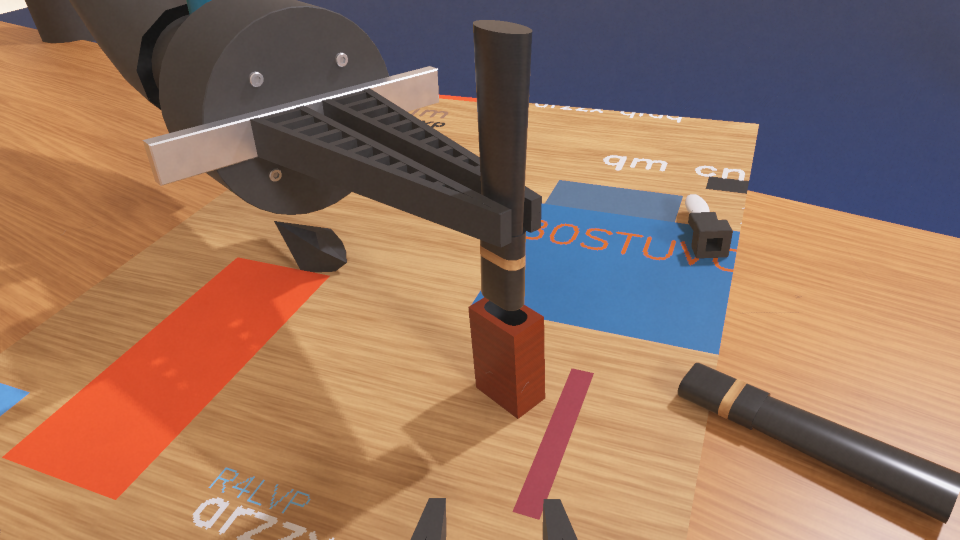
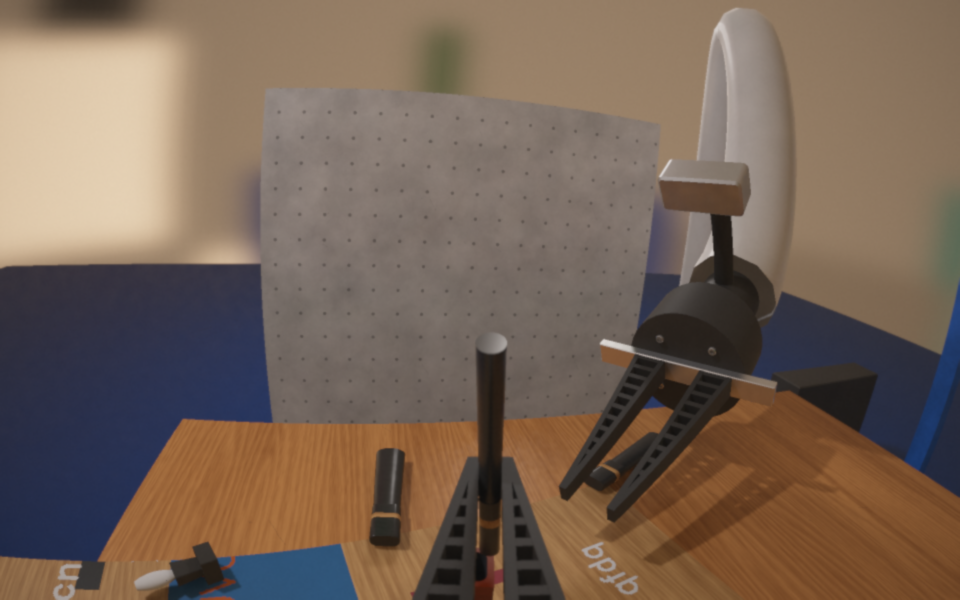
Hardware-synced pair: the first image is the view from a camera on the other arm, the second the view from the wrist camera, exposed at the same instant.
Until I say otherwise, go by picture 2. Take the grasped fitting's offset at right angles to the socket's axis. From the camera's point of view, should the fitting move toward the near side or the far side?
Toward the near side.
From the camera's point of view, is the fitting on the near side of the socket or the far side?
The far side.
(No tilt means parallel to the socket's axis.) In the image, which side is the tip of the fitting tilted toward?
Right
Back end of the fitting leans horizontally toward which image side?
Left
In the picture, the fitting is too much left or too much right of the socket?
Too much right
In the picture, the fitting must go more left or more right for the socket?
More left
